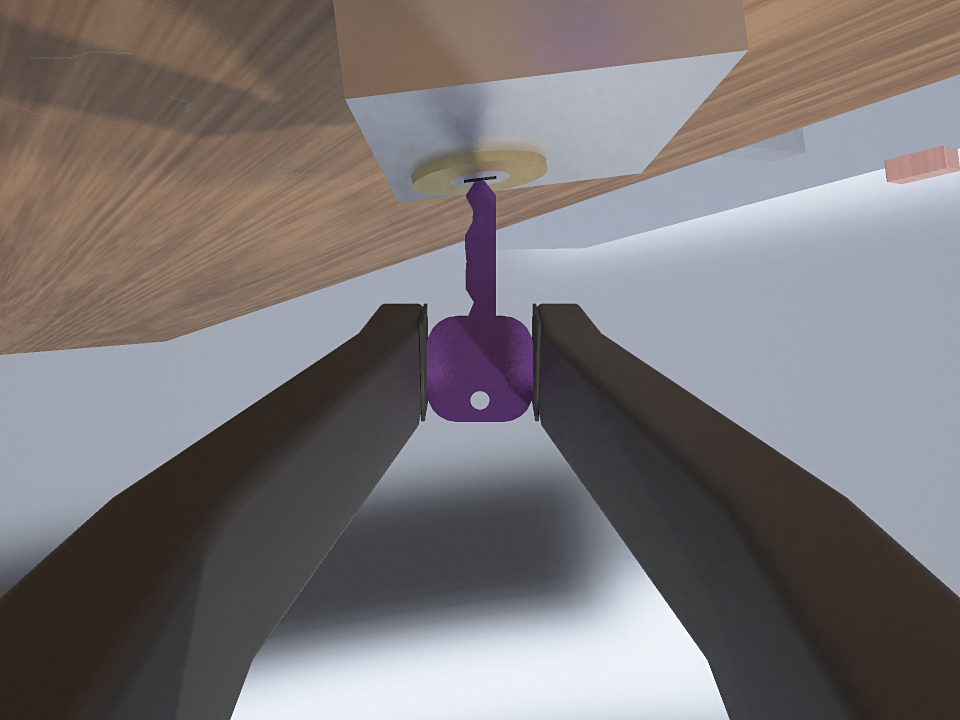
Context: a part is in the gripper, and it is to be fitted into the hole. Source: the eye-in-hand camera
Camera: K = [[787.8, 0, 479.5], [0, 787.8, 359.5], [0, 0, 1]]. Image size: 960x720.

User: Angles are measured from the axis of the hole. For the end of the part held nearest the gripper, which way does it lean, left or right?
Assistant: left
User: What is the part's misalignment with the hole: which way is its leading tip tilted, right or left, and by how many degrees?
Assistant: Right, 6.9 degrees
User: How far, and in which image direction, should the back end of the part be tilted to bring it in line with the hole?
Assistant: 6.9° to the right
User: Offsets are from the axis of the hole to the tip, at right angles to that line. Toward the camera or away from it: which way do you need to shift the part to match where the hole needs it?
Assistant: Toward
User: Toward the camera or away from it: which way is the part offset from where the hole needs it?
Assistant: Away
